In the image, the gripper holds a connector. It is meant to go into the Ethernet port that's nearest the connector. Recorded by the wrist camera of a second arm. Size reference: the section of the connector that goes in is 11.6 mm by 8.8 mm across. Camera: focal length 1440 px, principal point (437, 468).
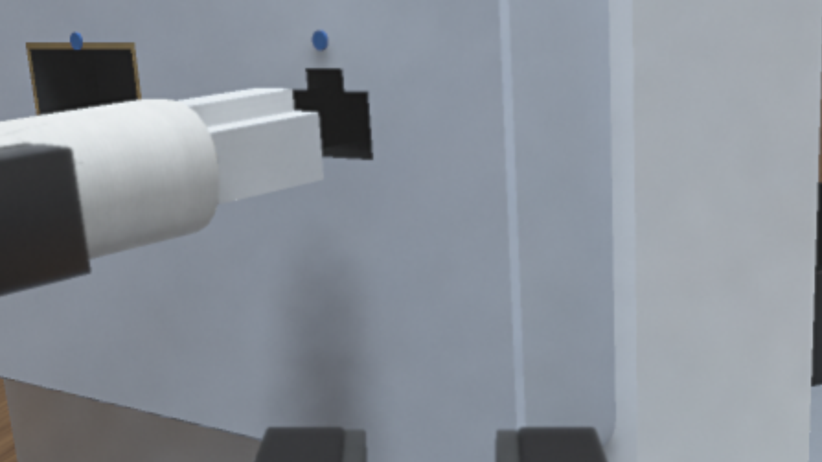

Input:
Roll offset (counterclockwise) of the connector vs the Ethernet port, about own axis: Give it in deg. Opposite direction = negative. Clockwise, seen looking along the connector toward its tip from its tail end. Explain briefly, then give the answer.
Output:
Across its tip, its midline runs from (276, 99) to (284, 186)
Matched to the Ethernet port, that would run from (276, 99) to (284, 186)
So it's rolled about 0°
So: 0
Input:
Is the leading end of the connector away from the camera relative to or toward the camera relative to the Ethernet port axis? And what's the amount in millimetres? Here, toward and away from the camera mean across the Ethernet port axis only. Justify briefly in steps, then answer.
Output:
Tip at (280, 143), Ethernet port at (328, 124)
Gap along the axis ≈ 6.5 mm
Pushed straight in, it lands at (324, 134)
Its miss has a component of 6.1 px away from the camera
Scale that way ≈ 6.77 px/mm
Offset = 6.1 / 6.77 = 0.9 mm
So: Away, 0.9 mm
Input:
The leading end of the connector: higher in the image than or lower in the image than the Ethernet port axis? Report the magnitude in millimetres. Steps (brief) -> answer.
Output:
Tip at (280, 143), Ethernet port at (328, 124)
Gap along the axis ≈ 6.5 mm
Pushed straight in, it lands at (324, 134)
Its miss has a component of 9.5 px down in the image
Scale that way ≈ 9.8 px/mm
Offset = 9.5 / 9.8 = 1.0 mm
So: Lower, 1.0 mm
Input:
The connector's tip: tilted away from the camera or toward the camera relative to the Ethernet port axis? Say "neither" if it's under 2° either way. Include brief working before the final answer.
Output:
Tip at (280, 143)
20 mm back along its center line: (130, 174)
If it were straight, that would be at (126, 175)
The difference has a component of 3.5 px toward the camera
At about 6.71 px/mm, that's 3.5 / 6.71 = 0.5 mm
Its tail end leans asin(0.5 / 20) = 1° that way, so its tip points away from the camera
So: neither
